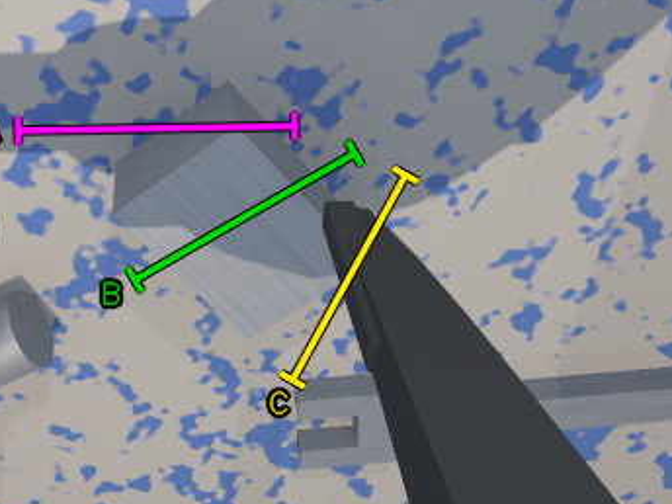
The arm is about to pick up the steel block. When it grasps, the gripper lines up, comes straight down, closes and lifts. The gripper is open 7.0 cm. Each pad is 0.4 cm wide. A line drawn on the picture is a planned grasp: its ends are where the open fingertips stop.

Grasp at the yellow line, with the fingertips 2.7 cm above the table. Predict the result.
The fingers miss it, and close on air.
